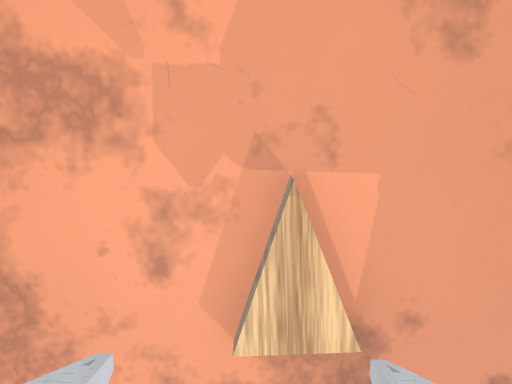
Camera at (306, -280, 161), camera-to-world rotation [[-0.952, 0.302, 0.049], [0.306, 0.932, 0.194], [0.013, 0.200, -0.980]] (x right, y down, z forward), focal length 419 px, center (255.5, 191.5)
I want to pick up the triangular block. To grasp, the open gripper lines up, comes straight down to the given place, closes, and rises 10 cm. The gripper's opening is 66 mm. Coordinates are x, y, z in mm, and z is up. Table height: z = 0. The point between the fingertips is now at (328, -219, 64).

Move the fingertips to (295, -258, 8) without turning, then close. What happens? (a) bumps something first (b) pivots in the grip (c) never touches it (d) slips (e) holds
c

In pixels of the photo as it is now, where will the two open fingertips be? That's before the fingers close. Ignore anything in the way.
(208, 153) and (388, 159)
